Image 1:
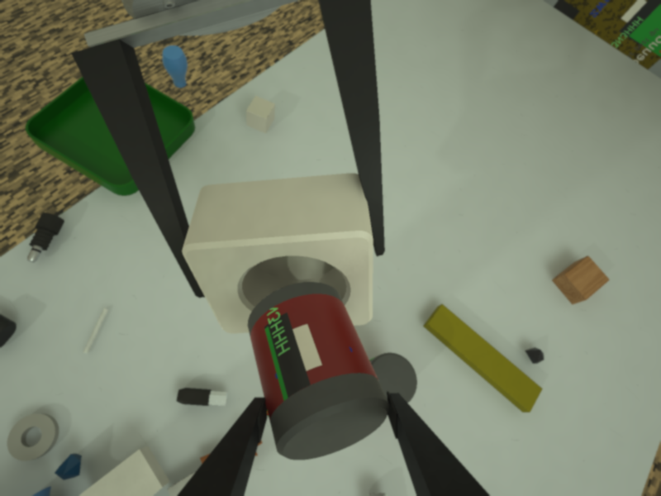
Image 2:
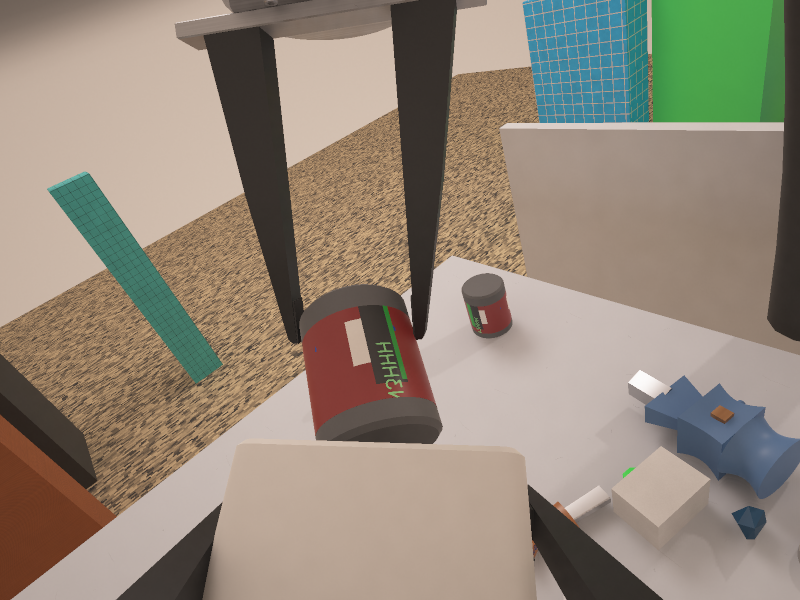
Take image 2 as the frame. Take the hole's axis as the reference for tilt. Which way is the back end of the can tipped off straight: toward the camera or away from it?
The back end is tipped away from the camera.

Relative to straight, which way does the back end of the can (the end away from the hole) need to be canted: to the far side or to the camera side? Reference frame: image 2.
Camera side

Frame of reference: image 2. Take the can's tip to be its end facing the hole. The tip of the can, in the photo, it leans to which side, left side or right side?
right

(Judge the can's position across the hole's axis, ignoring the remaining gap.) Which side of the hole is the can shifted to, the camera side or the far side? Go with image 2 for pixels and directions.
The far side, 2.7 mm.
